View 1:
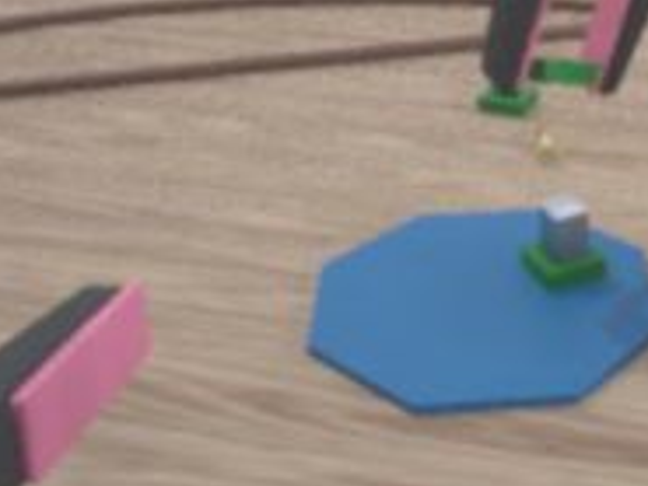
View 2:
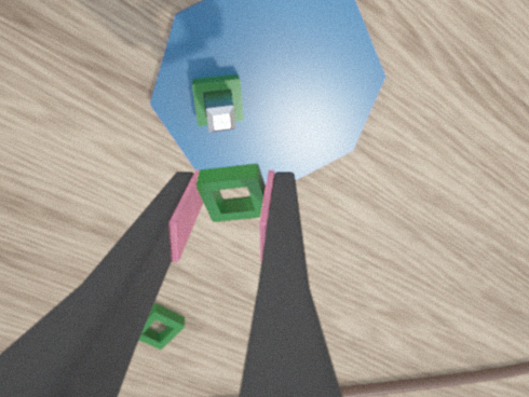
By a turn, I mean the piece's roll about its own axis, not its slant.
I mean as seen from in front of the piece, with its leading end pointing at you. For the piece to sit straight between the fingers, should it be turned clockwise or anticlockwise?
Anticlockwise
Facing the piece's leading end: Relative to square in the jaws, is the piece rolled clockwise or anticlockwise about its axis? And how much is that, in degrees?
Clockwise, 9.5°
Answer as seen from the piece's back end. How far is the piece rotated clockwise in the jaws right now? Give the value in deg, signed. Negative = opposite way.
-9.5
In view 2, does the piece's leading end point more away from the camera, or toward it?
Away
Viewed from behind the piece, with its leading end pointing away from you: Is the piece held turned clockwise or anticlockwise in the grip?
Anticlockwise
